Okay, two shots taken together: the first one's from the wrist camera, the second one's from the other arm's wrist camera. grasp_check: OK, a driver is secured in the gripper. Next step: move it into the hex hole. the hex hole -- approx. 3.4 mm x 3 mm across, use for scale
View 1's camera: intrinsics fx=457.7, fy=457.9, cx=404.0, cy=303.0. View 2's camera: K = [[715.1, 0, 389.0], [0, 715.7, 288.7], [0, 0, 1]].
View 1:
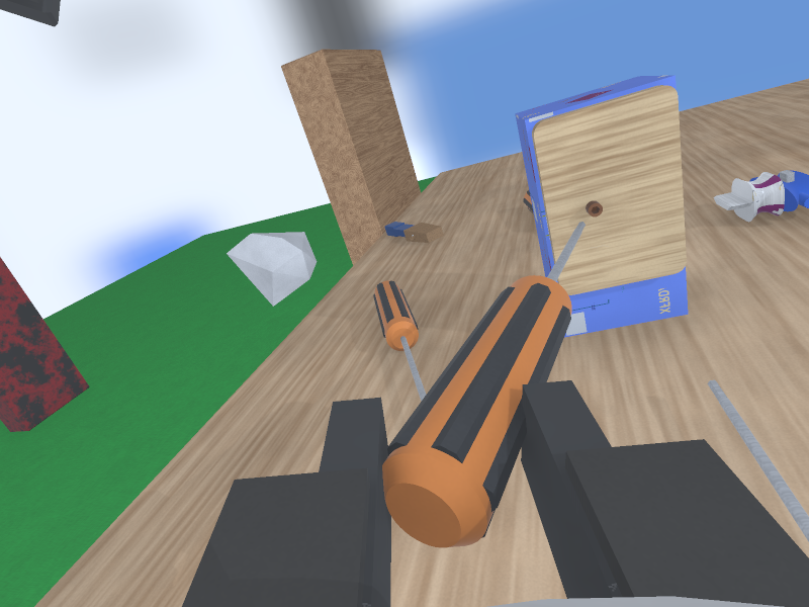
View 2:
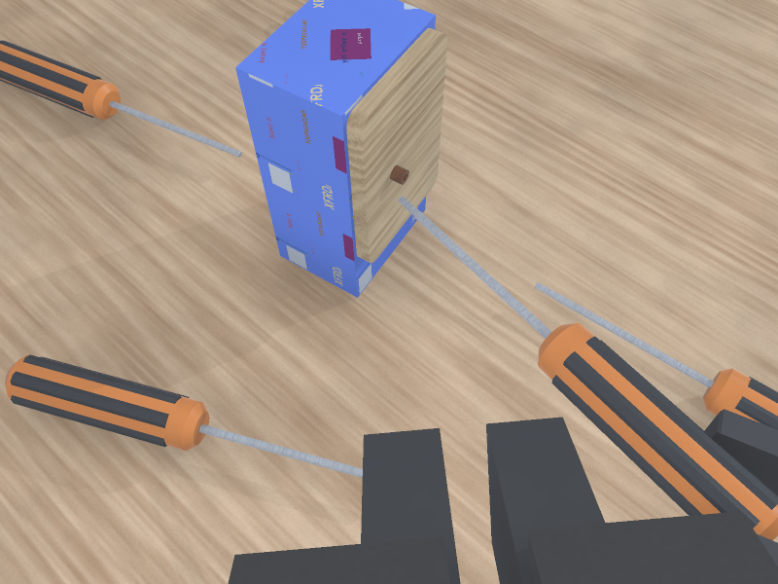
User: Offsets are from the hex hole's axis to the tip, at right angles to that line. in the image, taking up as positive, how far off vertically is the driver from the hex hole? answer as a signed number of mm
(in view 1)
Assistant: -6 mm
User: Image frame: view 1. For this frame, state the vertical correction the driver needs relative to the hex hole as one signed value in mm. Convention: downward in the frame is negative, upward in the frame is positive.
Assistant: +6 mm
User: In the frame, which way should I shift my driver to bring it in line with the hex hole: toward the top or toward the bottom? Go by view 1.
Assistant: top
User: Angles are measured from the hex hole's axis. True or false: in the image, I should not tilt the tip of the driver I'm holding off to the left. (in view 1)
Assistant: False
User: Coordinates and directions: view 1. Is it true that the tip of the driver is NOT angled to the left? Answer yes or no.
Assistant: yes
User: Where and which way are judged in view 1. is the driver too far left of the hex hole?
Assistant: yes
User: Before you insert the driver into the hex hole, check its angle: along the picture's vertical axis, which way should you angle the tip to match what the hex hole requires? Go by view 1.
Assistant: Down
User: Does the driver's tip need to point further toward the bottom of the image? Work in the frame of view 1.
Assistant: Yes
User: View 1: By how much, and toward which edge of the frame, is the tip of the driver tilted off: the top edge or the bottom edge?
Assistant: 2° toward the top edge
